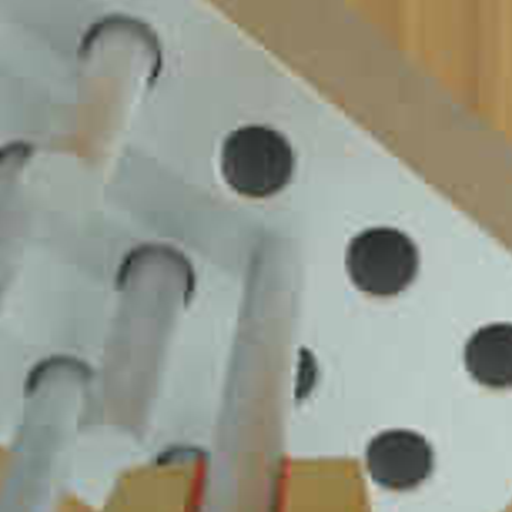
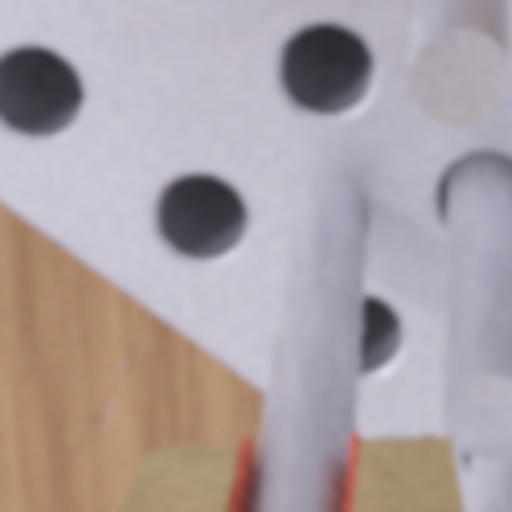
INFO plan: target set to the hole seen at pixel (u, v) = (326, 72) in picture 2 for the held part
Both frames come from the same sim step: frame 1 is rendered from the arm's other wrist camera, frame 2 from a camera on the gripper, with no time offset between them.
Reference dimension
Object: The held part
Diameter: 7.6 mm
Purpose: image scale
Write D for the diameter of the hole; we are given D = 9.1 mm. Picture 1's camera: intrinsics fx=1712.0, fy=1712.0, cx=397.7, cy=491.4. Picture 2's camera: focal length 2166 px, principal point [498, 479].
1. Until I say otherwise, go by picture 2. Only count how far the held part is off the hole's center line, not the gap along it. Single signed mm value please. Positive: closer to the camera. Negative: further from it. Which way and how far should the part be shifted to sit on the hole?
14
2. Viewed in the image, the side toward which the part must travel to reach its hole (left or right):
Left
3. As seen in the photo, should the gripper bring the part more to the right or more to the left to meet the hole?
It should bring it more to the left.
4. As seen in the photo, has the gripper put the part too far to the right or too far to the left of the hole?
It has put it too far to the right.
